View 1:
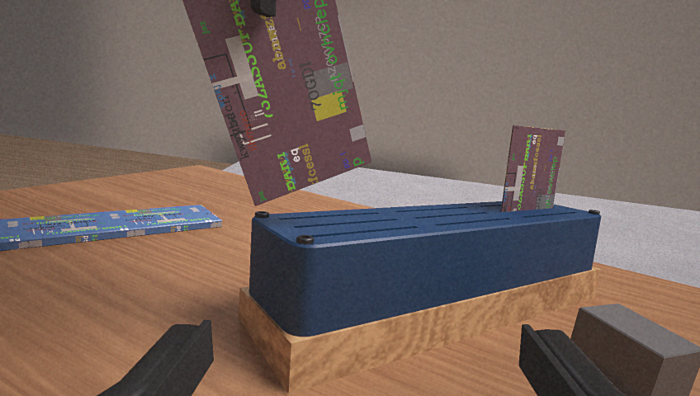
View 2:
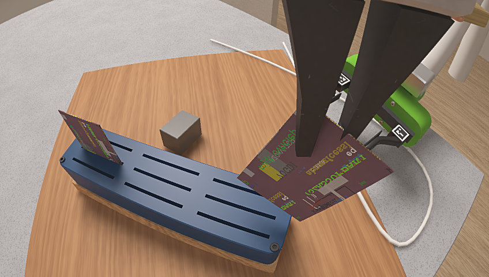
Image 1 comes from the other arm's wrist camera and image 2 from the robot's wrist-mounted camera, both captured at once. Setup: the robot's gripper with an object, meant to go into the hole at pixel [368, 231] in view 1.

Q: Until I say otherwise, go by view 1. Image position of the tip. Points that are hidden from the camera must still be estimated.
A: (315, 183)
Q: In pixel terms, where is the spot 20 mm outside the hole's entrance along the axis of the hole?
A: (372, 185)
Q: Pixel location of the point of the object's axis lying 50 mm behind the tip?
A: (281, 62)
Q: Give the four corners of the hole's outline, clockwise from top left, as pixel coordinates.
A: (309, 235), (414, 226), (418, 227), (312, 237)
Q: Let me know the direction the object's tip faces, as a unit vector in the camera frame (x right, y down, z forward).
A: [0.23, 0.90, 0.37]
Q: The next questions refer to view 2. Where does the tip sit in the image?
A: (269, 200)
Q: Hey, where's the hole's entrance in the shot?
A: (246, 189)
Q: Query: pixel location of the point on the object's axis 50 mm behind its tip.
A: (309, 170)
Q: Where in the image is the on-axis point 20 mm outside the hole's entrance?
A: (246, 176)
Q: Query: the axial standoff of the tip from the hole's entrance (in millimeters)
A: 19.4 mm
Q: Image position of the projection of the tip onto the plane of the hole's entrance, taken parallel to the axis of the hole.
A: (267, 211)
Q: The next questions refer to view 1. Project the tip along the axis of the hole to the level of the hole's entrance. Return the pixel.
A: (313, 227)
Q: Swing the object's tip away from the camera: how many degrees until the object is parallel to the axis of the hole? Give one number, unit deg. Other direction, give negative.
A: -13
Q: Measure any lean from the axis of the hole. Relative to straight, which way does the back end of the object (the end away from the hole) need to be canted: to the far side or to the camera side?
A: Far side
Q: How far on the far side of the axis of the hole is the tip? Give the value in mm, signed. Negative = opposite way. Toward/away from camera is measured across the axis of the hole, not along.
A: -0.9
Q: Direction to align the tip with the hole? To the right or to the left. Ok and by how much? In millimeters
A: Right, 23.8 mm
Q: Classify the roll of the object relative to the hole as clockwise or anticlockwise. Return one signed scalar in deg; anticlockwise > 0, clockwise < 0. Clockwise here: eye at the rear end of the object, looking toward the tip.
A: -9
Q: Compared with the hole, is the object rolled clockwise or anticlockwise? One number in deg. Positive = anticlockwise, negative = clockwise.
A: -9
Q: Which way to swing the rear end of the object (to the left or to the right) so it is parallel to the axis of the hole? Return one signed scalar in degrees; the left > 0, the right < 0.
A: -17
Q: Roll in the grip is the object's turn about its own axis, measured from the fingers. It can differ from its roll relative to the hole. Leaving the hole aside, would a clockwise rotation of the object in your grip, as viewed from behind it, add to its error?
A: Yes
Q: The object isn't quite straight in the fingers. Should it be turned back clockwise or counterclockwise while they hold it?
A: It should be turned back counterclockwise, 31 degrees.
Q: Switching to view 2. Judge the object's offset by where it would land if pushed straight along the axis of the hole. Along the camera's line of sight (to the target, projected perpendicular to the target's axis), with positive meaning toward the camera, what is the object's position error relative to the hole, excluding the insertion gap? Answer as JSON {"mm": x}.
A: {"mm": 16.5}
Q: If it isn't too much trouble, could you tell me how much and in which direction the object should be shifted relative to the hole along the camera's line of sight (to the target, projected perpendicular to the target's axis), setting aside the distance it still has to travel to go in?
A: 16.5 mm away from the camera
